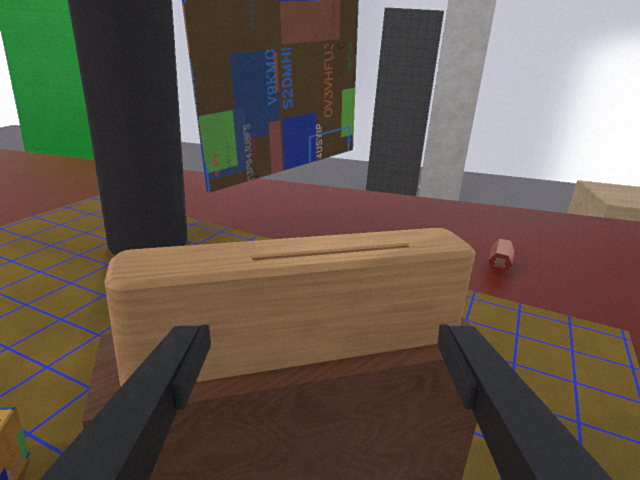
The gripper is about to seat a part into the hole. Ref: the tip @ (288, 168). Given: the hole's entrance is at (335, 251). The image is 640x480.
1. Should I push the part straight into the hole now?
Not yet. Tilt the part's back end 3.3° right and 5.3° away from the camera, pivoting on its tip. Twist it 24.6° clockwise, as seen from its back end. Move the part 16.4 mm right and 4.7 mm away from the camera. Then guide it straight in.
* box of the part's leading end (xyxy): [211, 150, 350, 192]
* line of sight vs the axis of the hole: 64.5°
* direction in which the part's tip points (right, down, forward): [0.00, 0.88, 0.48]
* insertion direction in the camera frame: [-0.06, 0.92, 0.40]
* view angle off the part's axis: 69.5°
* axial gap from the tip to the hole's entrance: 28.5 mm
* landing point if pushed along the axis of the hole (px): (285, 254)
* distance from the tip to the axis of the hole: 17.1 mm
